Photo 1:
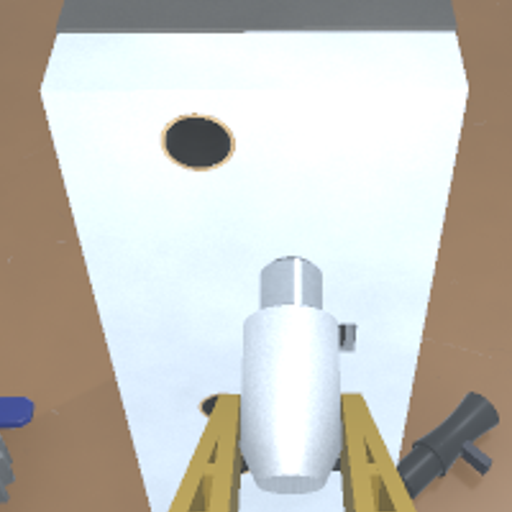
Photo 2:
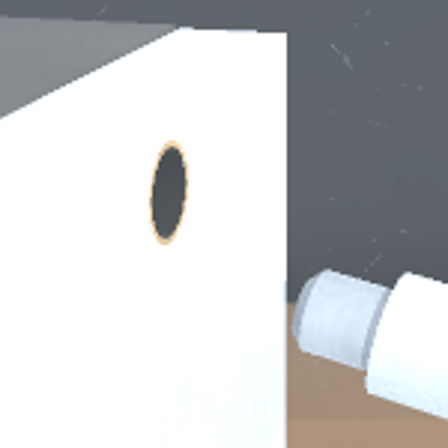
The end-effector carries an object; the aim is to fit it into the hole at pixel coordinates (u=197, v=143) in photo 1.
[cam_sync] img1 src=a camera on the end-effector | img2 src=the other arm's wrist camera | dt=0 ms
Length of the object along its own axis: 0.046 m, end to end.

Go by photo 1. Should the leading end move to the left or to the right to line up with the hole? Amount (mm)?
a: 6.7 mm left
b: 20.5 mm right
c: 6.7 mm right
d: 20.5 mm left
d
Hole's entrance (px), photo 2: (168, 192)
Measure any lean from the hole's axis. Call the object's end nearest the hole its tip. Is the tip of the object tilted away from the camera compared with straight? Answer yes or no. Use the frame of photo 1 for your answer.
no
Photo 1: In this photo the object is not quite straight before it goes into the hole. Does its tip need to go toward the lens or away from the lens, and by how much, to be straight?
Away from the lens, 11°
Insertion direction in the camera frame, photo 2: [-0.89, -0.11, 0.44]
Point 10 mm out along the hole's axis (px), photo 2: (233, 198)
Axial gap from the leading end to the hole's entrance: 14.3 mm
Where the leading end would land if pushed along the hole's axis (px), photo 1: (290, 219)
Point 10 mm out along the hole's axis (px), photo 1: (194, 176)
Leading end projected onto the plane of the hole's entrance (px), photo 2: (216, 296)
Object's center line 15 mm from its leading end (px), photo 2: (395, 335)
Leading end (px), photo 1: (291, 267)
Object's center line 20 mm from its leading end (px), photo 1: (290, 353)
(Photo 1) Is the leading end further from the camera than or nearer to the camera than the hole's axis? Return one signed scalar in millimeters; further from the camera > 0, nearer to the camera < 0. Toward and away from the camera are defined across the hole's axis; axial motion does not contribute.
20.9
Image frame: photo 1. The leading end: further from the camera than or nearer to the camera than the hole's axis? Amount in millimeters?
20.9 mm further
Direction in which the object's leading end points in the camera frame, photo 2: [-0.88, -0.29, 0.38]
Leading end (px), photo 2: (303, 306)
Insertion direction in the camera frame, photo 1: [0.00, -0.74, 0.67]
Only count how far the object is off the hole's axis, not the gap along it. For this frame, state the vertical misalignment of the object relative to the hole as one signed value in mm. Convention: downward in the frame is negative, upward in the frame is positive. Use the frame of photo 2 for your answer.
-15.0 mm
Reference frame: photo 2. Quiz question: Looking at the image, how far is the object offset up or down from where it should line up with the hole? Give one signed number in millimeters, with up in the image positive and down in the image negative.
-15.0 mm
